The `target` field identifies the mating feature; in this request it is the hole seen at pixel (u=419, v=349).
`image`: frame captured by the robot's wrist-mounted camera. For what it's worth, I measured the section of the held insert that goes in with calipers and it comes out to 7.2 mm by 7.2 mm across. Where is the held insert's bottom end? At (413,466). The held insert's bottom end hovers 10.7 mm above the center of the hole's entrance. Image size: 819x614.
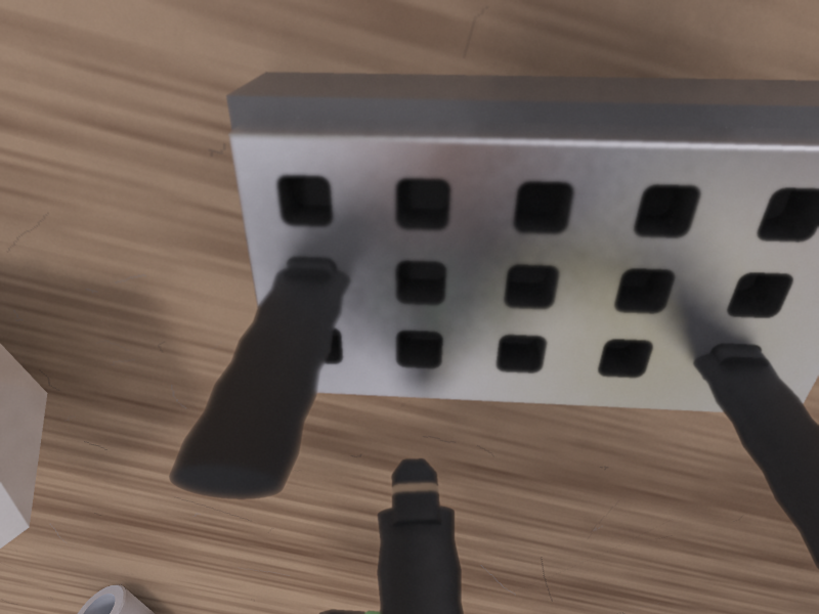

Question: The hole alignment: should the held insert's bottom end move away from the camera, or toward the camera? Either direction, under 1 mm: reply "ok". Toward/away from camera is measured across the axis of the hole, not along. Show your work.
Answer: Tip at (413,466), hole at (419,349)
Gap along the axis ≈ 10.7 mm
Pushed straight in, it lands at (416,420)
Its miss has a component of 70.4 px away from the camera
Scale that way ≈ 4.41 px/mm
Offset = 70.4 / 4.41 = 16.0 mm
So: Toward
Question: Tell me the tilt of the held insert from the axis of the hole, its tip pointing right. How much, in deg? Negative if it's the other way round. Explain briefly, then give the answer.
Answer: Tip at (413,466)
20 mm back along its center line: (420,591)
If it were straight, that would be at (405,581)
The difference has a component of 15.5 px right
At about 7.36 px/mm, that's 15.5 / 7.36 = 2.1 mm
Its tail end leans asin(2.1 / 20) = 6° that way, so its tip points left
So: -6
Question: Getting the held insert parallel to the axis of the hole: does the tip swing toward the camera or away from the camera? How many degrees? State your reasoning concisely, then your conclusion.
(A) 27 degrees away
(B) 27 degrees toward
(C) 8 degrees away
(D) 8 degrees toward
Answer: If it were straight, the held insert would be seen about 48° from end-on
It's seen about 56° from end-on
Its tail end leans 56 - 48 = 8° away from the camera, so its tip points toward the camera
So: C
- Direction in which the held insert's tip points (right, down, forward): [-0.03, -0.65, 0.76]
